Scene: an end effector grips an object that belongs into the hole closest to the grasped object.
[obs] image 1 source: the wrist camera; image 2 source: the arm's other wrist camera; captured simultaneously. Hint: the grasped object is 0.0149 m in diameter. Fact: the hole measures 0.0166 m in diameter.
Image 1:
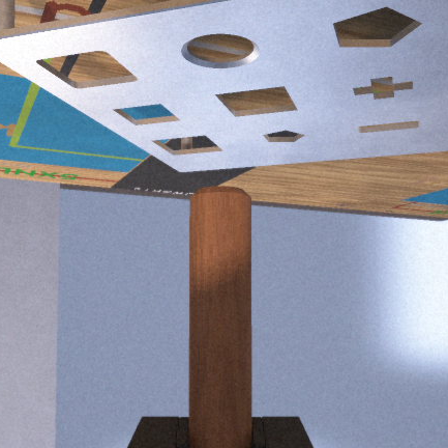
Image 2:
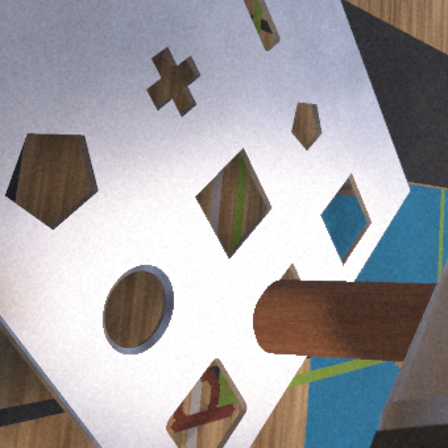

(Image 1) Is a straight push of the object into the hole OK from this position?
Yes. It's lined up and straight, so push it straight in.
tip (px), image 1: [220, 191]
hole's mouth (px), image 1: [220, 52]
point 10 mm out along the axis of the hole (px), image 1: [220, 91]
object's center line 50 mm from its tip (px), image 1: [220, 400]
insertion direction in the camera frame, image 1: [0.00, -1.00, 0.07]
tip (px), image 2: [270, 315]
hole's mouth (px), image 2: [140, 309]
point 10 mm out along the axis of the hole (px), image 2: [176, 310]
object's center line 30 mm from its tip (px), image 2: [398, 321]
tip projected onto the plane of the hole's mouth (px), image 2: [138, 310]
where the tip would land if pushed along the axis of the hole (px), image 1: [220, 51]
